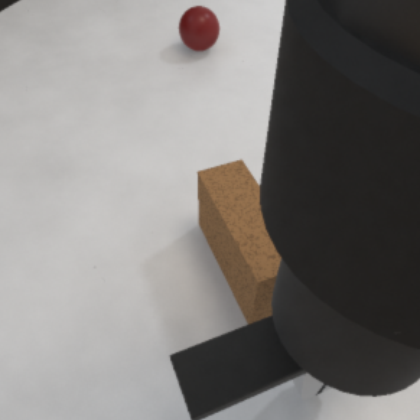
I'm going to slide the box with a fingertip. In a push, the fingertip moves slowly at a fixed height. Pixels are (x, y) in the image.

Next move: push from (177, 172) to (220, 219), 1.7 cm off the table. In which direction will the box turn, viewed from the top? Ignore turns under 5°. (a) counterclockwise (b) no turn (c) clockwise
b
